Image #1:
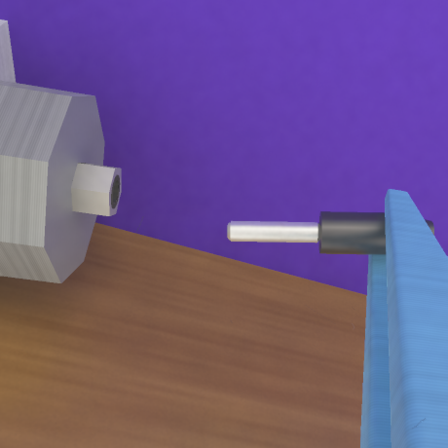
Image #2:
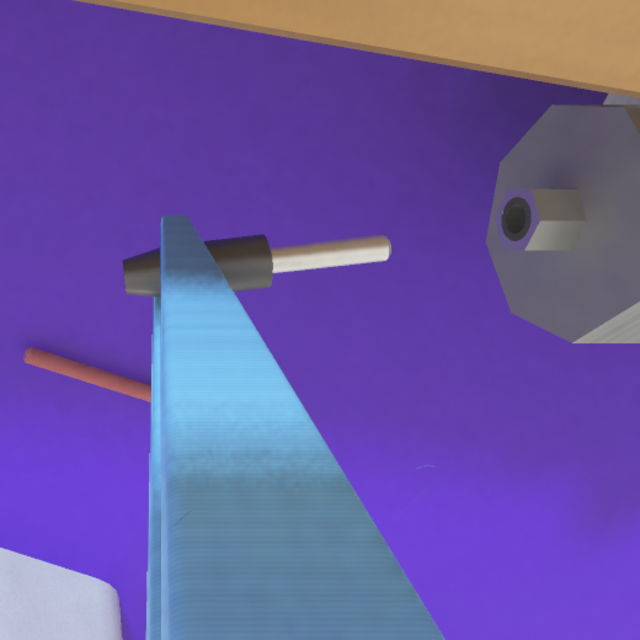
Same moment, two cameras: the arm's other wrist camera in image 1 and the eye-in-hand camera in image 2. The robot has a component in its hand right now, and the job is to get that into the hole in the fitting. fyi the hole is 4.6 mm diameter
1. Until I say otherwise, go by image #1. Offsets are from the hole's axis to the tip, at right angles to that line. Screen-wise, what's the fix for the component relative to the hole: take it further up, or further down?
Take it further up on the screen.
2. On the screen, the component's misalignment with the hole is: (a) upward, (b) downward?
(b) downward
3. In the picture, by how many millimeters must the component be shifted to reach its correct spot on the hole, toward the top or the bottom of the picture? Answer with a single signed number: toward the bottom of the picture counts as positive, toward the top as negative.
-4.5 mm
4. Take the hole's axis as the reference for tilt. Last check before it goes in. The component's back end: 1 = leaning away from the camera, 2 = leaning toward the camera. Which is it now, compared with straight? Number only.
2
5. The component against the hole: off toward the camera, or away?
toward the camera
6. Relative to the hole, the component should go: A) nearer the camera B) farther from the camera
B
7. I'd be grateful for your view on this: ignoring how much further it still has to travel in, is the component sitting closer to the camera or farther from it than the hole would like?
closer
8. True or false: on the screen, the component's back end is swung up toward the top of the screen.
True
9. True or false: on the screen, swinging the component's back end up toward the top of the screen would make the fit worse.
True
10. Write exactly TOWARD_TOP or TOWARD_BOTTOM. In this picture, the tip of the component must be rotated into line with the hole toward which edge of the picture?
TOWARD_TOP
